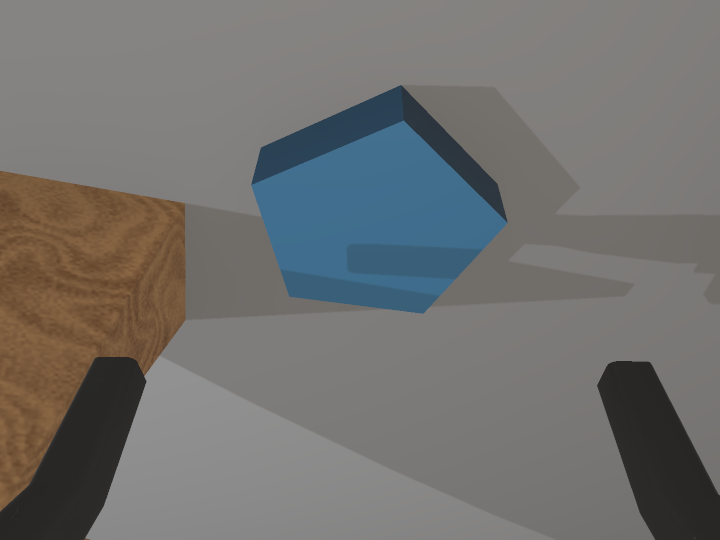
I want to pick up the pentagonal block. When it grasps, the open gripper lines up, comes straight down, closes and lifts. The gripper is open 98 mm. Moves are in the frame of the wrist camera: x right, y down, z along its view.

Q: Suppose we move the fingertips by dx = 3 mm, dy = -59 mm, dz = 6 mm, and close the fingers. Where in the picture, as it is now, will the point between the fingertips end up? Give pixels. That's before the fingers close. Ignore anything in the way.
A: [384, 105]

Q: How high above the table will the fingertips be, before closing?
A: 10 mm

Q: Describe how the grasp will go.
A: A finger catches its edge, and pushes it aside.

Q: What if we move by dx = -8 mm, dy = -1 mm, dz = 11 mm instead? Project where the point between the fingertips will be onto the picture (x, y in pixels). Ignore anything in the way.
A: [333, 361]

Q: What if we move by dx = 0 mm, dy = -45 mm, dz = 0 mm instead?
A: [370, 160]

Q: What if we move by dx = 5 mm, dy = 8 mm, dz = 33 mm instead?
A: [384, 381]
